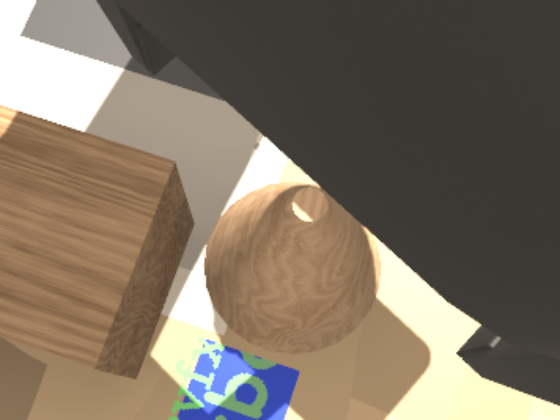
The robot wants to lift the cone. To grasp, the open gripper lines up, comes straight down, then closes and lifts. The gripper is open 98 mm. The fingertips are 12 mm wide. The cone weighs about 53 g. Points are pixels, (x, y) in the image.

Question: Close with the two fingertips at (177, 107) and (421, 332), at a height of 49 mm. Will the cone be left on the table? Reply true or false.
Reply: false
